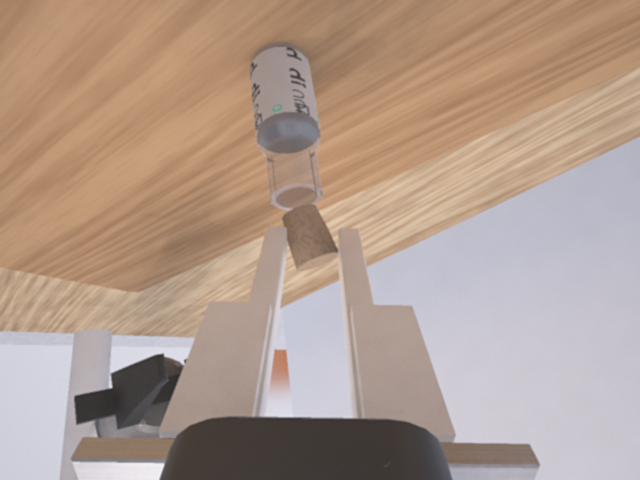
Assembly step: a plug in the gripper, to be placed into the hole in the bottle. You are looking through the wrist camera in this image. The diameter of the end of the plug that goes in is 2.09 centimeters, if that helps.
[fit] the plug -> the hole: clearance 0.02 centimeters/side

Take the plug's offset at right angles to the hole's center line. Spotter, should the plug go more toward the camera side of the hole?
No

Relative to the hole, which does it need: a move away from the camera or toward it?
away

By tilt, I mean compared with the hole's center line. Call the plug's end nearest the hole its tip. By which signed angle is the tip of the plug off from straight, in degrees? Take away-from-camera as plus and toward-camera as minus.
-9°

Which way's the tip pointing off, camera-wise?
Toward the camera.

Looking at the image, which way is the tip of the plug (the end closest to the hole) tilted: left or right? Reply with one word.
left

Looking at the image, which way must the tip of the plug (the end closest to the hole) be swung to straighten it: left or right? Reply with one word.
right
